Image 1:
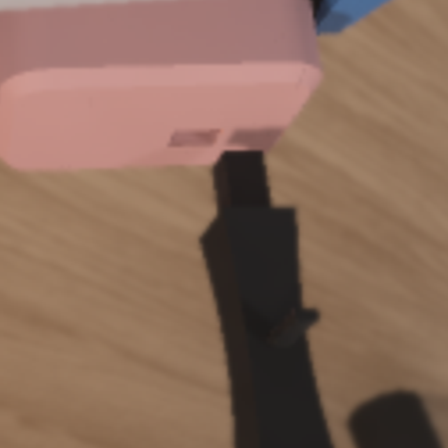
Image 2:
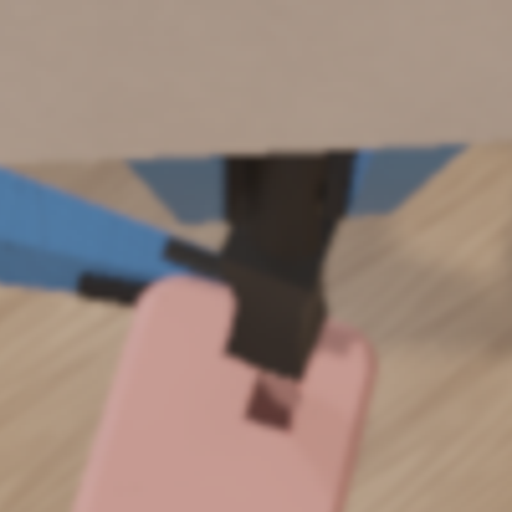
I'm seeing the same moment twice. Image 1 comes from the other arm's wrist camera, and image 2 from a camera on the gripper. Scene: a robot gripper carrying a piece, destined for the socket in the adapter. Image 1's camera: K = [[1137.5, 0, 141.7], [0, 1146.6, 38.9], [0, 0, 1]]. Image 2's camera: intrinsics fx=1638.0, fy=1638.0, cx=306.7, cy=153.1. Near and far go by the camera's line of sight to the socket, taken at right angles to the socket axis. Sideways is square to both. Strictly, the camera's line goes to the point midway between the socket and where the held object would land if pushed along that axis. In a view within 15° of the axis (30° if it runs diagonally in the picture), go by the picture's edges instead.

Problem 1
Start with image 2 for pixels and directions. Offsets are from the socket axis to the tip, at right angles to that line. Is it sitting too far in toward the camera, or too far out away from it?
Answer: Too far out away from it
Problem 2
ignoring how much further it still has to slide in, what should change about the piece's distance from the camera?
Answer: make it closer
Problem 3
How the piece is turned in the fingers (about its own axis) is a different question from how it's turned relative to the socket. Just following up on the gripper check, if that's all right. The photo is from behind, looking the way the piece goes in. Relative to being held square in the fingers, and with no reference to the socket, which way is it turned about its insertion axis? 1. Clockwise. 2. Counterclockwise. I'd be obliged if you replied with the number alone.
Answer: 1
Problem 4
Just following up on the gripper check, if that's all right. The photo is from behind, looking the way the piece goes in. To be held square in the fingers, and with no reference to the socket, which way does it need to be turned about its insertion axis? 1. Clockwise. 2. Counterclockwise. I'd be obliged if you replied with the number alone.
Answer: 2
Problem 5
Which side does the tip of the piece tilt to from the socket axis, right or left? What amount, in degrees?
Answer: 6° right
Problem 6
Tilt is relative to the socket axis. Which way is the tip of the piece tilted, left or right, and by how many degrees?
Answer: Right, 6 degrees
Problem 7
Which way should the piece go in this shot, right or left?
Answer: It should go right.
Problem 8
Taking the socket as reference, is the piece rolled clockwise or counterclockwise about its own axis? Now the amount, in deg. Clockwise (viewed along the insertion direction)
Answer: Can't tell exactly from this view: somewhere between 12° clockwise and 17° counterclockwise. I'd look again from closer, or from another side.
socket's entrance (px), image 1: (194, 139)
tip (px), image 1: (236, 159)
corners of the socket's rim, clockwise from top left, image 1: (175, 131), (221, 130), (212, 146), (167, 148)
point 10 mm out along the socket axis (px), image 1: (204, 230)
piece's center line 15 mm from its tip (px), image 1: (258, 297)
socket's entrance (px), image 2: (274, 403)
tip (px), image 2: (274, 355)
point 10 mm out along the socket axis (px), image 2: (286, 377)
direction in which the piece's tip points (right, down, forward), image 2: [-0.04, 0.41, 0.91]
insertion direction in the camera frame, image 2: [-0.14, 0.38, 0.91]
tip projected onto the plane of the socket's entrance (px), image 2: (271, 362)
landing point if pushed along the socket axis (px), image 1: (233, 133)
